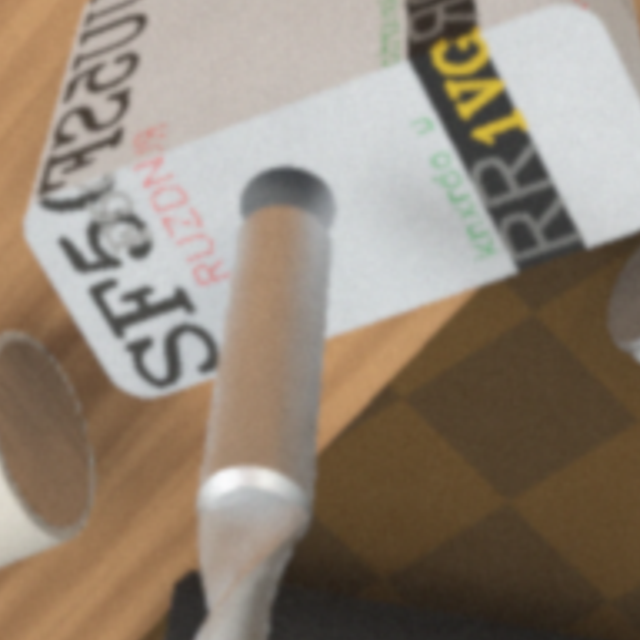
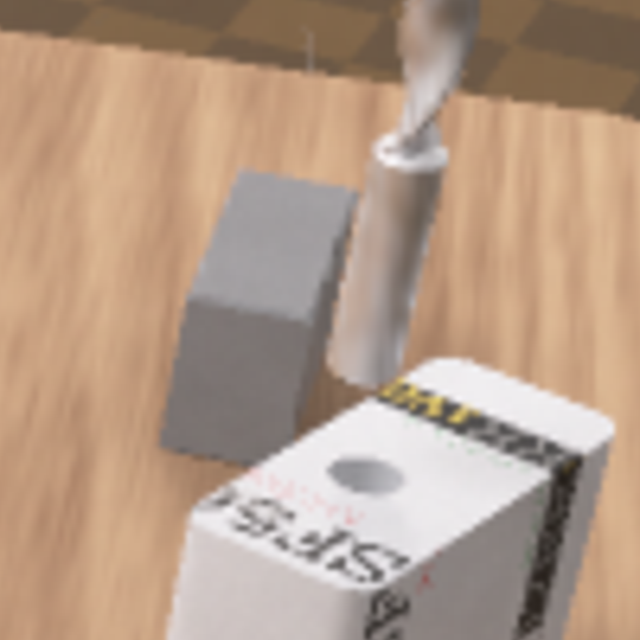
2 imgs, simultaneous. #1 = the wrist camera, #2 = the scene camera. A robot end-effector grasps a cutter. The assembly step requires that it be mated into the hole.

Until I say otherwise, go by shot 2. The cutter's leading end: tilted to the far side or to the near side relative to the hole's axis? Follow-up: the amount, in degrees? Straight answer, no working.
4° to the far side

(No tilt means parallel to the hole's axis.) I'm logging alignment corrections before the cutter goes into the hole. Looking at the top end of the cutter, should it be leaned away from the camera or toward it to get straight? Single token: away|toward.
away

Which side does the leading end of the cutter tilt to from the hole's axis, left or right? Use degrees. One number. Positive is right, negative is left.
-1

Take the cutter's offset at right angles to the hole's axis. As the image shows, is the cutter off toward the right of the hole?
No

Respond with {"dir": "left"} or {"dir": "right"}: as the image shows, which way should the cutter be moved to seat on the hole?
{"dir": "right"}

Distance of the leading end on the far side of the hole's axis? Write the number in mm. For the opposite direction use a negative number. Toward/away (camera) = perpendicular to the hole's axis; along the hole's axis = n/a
5

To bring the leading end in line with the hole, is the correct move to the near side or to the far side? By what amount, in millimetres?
5 mm to the near side
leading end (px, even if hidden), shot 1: [284, 238]
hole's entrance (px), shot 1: [287, 207]
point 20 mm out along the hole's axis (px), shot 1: [278, 343]
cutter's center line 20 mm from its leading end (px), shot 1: [266, 399]
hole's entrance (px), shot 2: [366, 475]
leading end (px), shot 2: [362, 371]
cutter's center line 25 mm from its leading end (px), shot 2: [400, 198]
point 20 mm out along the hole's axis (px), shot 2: [396, 336]
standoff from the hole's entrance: 12 mm
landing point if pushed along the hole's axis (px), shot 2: [344, 454]
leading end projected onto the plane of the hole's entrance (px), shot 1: [290, 160]
